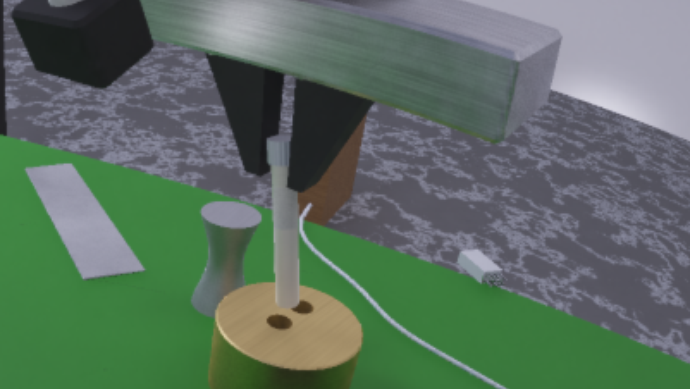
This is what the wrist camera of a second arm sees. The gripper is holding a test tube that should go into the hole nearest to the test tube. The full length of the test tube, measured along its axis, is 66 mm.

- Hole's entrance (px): (279,321)
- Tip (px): (287,303)
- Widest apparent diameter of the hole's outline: 26 px
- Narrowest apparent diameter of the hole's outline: 14 px
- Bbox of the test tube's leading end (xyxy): [276, 299, 298, 308]
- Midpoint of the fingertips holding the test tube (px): (280,178)
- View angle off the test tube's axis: 64°
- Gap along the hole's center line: 7.7 mm
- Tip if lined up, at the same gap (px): (282,305)
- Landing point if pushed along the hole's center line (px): (284,319)
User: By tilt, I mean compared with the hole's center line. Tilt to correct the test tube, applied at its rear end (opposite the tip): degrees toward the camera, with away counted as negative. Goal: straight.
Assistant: 6°
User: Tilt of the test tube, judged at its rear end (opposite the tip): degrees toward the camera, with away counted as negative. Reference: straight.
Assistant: -6°
